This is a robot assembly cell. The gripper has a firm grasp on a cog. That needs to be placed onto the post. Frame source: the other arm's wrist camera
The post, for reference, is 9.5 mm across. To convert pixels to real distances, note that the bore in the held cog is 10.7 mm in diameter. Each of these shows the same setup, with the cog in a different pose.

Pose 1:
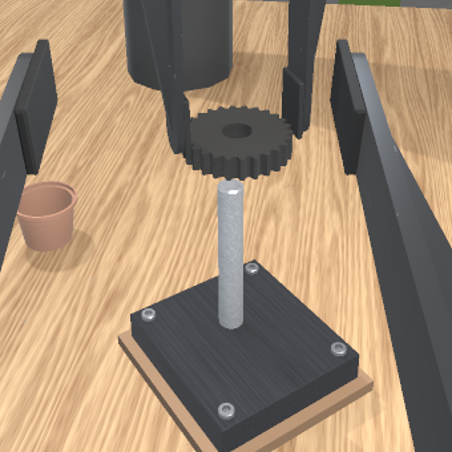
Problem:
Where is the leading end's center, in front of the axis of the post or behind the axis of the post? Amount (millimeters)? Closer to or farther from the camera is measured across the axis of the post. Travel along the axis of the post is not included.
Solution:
5.3 mm in front

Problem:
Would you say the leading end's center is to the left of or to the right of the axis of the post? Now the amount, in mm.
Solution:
2.3 mm right

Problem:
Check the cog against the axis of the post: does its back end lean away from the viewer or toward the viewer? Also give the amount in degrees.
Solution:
0°

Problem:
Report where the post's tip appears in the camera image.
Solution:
(230, 184)

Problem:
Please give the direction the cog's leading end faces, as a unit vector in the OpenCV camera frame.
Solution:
[0.02, 0.91, 0.41]

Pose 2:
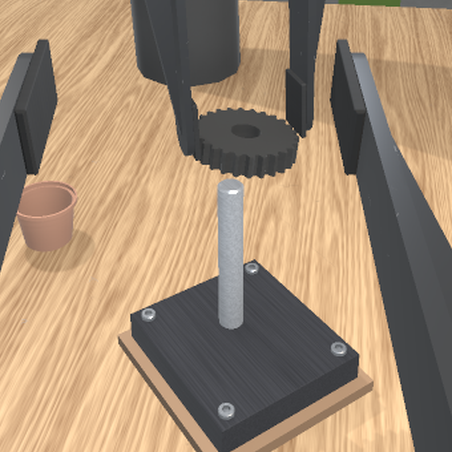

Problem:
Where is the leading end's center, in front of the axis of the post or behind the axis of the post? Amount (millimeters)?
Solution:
1.8 mm behind

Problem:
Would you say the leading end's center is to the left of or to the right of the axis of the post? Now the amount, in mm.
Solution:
4.6 mm right

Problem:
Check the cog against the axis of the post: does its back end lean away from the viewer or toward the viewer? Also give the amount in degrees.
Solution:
2° away

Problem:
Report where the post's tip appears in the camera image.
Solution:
(230, 184)

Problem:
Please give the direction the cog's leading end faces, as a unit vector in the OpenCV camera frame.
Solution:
[-0.09, 0.92, 0.38]

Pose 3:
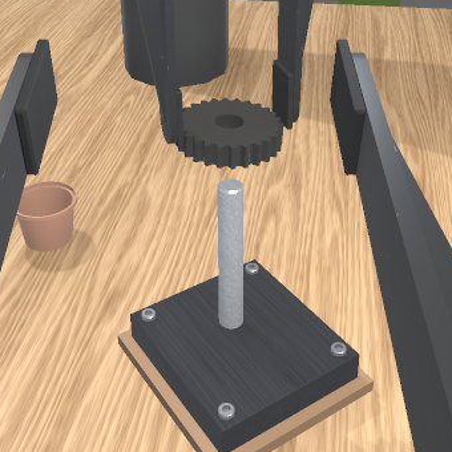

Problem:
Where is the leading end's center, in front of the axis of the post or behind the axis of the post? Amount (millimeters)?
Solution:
1.5 mm behind

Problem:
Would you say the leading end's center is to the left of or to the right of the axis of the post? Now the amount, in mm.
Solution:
0.7 mm left

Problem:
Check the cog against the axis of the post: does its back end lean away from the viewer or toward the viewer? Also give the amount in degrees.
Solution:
1° away

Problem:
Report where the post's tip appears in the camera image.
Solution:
(230, 184)

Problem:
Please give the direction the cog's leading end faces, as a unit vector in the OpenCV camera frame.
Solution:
[-0.03, 0.92, 0.39]

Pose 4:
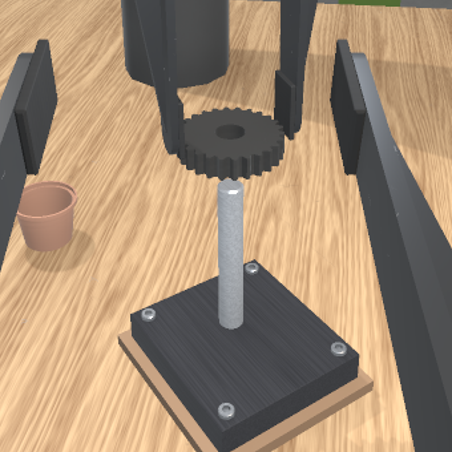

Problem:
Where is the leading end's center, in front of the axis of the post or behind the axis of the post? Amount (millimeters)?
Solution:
0.0 mm

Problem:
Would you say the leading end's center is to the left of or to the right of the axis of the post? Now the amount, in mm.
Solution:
0.0 mm

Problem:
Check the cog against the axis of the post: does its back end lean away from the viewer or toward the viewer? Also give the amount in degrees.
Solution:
0°

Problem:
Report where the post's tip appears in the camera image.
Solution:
(230, 184)

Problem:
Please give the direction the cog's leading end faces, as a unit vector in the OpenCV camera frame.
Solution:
[0.01, 0.91, 0.41]

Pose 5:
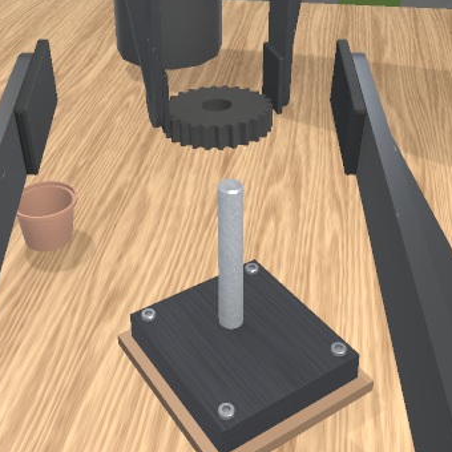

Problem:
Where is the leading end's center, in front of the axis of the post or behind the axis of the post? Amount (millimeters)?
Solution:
2.2 mm in front

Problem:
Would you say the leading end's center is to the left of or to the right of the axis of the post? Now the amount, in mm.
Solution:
4.4 mm left

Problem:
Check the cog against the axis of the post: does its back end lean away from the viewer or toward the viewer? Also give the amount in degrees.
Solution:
5° away

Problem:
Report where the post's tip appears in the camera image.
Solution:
(230, 184)

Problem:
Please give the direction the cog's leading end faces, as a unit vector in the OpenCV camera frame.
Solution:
[0.04, 0.94, 0.33]

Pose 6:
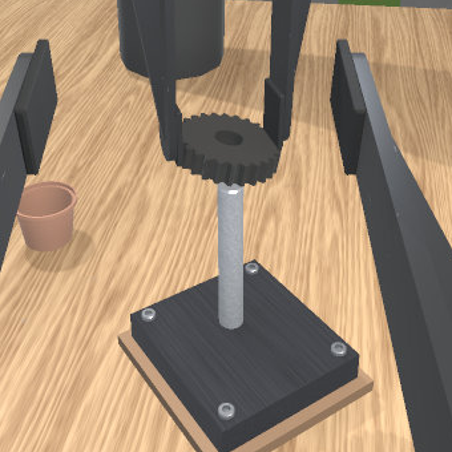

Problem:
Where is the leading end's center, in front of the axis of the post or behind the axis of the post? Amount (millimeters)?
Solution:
0.6 mm behind

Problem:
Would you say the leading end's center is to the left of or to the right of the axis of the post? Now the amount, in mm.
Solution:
1.9 mm left

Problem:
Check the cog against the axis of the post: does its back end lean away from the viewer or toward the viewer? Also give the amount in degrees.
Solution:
1° away

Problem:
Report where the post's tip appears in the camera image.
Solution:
(230, 184)

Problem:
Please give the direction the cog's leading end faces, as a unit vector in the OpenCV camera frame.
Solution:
[-0.17, 0.91, 0.39]

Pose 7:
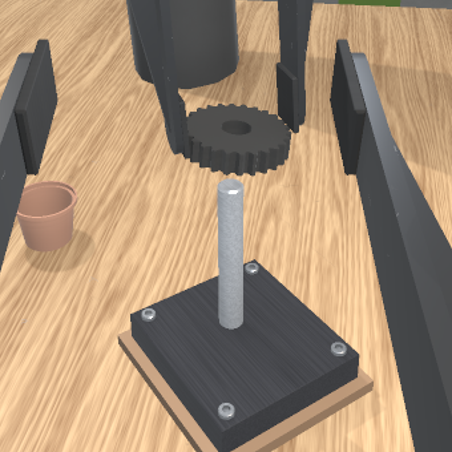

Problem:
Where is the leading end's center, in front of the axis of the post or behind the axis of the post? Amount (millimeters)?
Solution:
3.3 mm in front

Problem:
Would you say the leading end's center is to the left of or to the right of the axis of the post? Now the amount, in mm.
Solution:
1.5 mm right

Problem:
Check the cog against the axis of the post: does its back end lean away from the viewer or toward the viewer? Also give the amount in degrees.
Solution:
1° away

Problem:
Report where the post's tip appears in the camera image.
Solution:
(230, 184)

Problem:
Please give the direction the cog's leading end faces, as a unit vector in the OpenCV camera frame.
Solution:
[-0.07, 0.92, 0.39]
